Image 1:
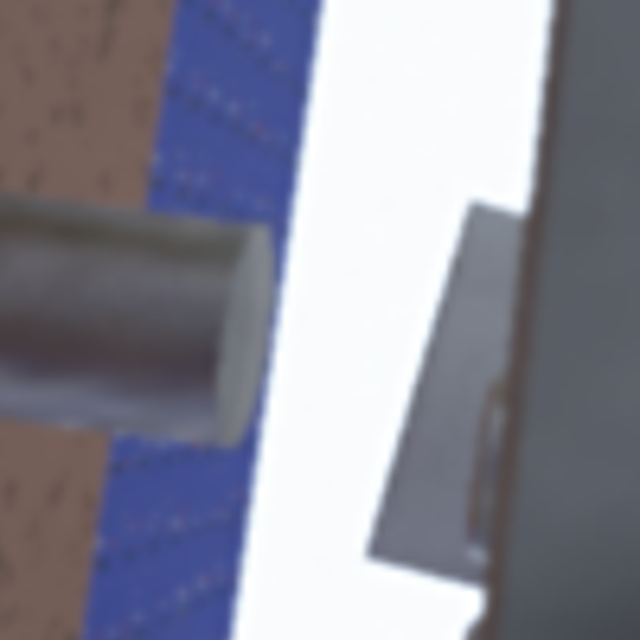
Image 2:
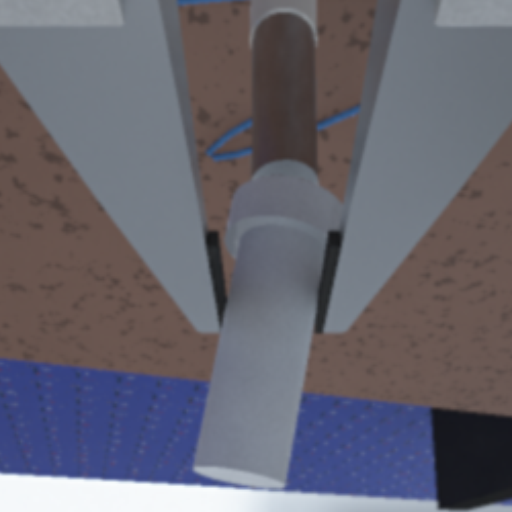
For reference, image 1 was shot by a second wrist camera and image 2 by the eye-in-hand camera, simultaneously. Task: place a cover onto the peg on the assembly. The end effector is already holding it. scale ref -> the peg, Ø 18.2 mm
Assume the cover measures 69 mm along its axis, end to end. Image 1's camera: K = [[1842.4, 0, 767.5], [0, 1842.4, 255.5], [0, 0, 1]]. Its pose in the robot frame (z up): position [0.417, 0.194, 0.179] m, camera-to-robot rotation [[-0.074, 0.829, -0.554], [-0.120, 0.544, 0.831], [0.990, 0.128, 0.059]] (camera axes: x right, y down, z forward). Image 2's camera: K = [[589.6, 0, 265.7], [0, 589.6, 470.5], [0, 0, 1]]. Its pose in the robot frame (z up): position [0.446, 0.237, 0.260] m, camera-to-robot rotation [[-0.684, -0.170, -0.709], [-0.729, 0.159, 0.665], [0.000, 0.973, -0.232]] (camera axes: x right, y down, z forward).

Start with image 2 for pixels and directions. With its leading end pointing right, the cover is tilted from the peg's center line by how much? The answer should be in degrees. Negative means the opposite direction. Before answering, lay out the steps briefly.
Leading end at (289, 213)
50 mm back along its center line: (253, 402)
If it were straight, that would be at (291, 401)
The difference has a component of 38.6 px left
At about 4.24 px/mm, that's 38.6 / 4.24 = 9.1 mm
Its back end leans asin(9.1 / 50) = 10° that way, so its leading end points right
Answer: 10

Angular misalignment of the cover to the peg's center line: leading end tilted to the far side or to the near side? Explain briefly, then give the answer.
If it were straight, the cover would be seen about 53° from end-on
It's seen about 57° from end-on
Its back end leans 57 - 53 = 4° to the far side, so its leading end points to the near side
Answer: near side

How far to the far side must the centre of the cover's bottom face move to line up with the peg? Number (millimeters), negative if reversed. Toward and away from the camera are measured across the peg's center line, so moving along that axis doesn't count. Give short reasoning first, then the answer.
Image 2: leading end at (289, 213), peg at (284, 185)
Image 1: leading end at (415, 375), peg at (247, 335)
Let g be the gap along the axis, d the offset away from image 2's camera, and s the offset to the right in image 2
s ≈ 1.2 mm
In image 2 it looks 6.5 mm out along the axis: 0.77 g + 0.63 d = 6.5
In image 1 it looks 12.8 mm out along the axis: 0.98 g + 0.19 d - 0.07 s = 12.8
Solving: g = 14.6 mm, d = -7.5 mm
Answer: 7.5

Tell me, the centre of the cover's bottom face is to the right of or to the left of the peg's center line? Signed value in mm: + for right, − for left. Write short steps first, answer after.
Leading end at (289, 213), peg at (284, 185)
Gap along the axis ≈ 14.7 mm
Pushed straight on, it lands at (289, 164)
Its miss has a component of 4.5 px right
Scale that way ≈ 3.79 px/mm
Offset = 4.5 / 3.79 = 1.2 mm
Answer: 1.2

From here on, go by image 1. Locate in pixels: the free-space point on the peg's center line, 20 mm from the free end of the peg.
(493, 366)

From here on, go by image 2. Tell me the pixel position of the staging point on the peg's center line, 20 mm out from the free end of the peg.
(285, 250)

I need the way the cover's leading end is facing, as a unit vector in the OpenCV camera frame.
[0.18, -0.97, 0.16]

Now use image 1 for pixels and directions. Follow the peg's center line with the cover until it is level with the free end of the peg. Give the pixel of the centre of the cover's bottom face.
(224, 352)

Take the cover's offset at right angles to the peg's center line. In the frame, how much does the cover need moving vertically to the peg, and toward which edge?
1.5 mm, toward the top edge

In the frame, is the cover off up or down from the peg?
down
